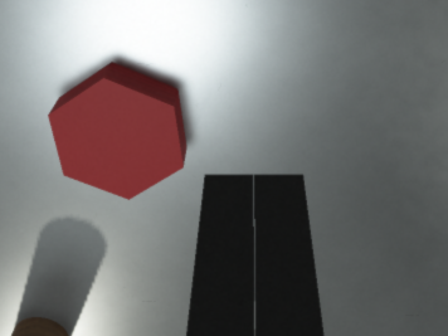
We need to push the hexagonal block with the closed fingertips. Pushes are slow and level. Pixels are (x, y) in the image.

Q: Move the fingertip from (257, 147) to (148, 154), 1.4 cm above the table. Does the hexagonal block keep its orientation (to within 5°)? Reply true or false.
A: false
